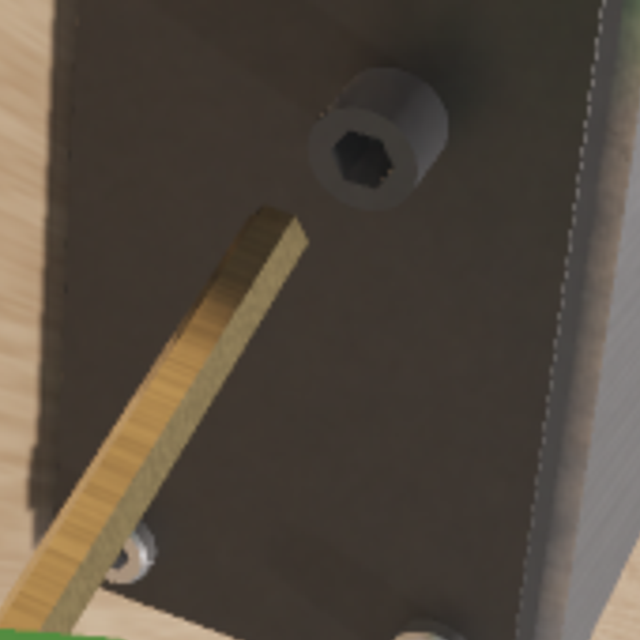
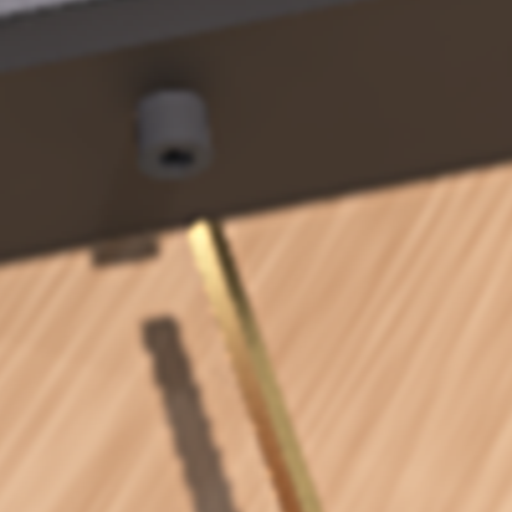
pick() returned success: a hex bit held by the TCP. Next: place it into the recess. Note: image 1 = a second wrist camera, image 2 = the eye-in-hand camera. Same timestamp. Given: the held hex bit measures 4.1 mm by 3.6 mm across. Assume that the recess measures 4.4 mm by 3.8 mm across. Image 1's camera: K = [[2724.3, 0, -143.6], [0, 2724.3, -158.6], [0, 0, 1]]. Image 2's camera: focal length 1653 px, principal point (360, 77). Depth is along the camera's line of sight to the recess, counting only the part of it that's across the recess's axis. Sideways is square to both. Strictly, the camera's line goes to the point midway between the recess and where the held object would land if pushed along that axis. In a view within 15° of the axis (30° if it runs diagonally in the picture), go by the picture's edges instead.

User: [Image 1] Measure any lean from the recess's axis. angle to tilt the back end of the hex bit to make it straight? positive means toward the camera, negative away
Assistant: +9.5°
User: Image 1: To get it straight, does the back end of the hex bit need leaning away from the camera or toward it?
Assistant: Toward the camera
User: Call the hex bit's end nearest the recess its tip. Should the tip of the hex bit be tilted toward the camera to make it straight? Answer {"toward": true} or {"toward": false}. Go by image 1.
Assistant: {"toward": false}
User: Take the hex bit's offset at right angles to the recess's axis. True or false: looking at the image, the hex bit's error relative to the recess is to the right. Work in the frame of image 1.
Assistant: False
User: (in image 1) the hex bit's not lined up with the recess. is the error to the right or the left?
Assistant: to the left
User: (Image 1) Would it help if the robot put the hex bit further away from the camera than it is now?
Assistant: No
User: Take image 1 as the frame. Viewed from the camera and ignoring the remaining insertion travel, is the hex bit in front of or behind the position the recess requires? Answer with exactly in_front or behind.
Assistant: behind
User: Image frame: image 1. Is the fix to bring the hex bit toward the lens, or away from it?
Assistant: Toward the lens, 2.8 mm.
